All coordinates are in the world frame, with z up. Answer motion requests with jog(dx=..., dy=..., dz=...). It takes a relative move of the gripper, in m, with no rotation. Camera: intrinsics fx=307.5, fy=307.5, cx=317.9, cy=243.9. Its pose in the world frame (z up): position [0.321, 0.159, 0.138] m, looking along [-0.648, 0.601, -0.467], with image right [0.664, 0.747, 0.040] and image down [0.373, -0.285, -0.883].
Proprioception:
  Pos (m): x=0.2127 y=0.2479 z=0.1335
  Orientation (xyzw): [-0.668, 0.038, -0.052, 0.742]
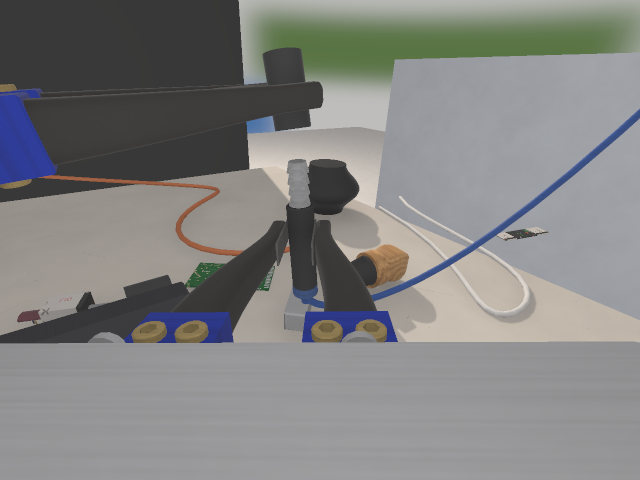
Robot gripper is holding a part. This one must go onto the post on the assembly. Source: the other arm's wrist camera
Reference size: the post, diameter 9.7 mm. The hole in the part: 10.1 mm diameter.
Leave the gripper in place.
jog(dx=0.0000, dy=0.0000, dz=0.0000)
